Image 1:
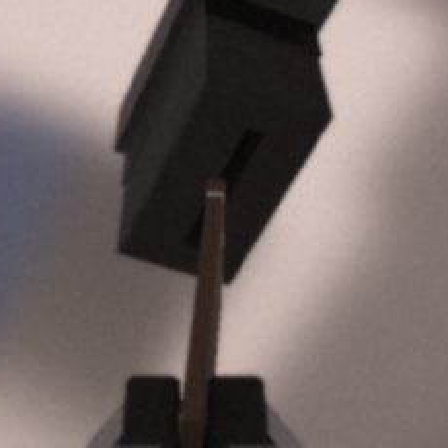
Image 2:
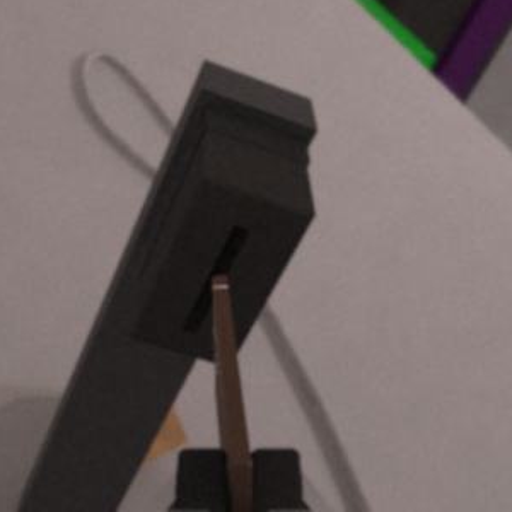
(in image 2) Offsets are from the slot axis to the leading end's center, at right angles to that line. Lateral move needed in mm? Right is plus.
-1.2 mm
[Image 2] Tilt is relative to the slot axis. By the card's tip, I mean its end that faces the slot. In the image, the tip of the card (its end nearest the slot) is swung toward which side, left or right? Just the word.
left
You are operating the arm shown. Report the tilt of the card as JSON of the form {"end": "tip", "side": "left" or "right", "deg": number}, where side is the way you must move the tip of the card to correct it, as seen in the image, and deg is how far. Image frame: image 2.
{"end": "tip", "side": "right", "deg": 6}
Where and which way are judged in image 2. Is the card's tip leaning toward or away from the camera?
It's leaning away from the camera.
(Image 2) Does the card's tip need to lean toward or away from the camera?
It needs to lean toward the camera.
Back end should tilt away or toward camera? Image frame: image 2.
away
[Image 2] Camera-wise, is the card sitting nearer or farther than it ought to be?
farther
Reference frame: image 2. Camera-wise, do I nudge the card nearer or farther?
nearer
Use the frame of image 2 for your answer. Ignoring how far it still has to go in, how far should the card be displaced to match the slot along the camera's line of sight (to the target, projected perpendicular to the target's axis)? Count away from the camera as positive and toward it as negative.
-1.0 mm
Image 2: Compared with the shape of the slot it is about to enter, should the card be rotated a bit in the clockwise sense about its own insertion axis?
Yes
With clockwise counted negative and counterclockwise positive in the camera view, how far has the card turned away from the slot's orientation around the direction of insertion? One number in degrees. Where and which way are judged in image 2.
+22°
